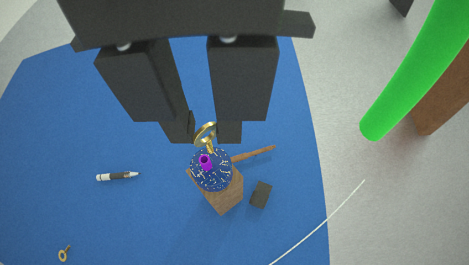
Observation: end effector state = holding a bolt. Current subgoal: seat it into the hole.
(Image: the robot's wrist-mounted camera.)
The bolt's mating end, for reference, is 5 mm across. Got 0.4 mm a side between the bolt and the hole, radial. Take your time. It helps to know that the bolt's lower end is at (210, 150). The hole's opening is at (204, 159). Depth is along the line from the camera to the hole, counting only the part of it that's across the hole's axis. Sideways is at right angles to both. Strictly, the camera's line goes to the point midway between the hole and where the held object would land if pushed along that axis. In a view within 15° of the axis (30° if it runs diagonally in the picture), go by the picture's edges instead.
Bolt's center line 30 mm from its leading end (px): (205, 132)
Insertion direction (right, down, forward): [0.03, 0.47, 0.88]
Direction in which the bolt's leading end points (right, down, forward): [0.01, 0.46, 0.89]
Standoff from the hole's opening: 4.8 mm
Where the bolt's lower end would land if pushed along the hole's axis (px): (211, 153)
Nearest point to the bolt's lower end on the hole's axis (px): (203, 157)

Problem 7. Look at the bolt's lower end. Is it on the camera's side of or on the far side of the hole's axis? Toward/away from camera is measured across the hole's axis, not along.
Far side

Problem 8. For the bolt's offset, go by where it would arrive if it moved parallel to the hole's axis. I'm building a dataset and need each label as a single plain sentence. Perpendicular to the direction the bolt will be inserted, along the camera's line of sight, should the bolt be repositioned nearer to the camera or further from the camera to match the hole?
It should be repositioned nearer to the camera.

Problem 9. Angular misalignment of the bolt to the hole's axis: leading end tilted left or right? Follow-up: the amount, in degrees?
Left, 1°
